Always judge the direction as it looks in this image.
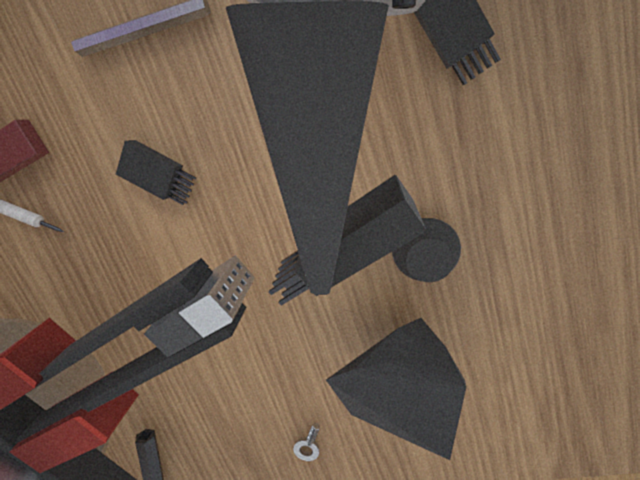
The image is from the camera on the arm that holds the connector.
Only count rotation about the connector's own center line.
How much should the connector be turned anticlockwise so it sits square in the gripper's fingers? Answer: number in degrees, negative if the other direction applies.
0

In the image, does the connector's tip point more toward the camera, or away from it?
Away
